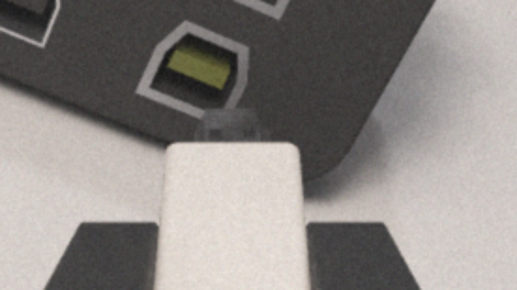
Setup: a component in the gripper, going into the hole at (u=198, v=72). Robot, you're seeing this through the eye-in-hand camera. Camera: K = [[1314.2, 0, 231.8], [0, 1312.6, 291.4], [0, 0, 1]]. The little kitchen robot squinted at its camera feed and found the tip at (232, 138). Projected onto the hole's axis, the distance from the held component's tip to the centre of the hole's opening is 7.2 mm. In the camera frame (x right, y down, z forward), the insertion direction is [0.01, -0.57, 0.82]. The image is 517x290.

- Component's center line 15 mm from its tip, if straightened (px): (231, 211)
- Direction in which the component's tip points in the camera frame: [0.00, -0.57, 0.82]
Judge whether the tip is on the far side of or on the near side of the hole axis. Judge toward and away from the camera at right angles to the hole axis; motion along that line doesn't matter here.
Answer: Far side
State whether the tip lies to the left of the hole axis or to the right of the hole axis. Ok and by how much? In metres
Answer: Right, 0.0039 m
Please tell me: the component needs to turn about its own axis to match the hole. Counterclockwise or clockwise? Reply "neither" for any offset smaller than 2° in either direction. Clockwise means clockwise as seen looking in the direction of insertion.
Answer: Clockwise
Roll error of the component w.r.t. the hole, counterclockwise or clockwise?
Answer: Counterclockwise
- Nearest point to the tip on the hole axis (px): (196, 102)
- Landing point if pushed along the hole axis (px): (232, 107)
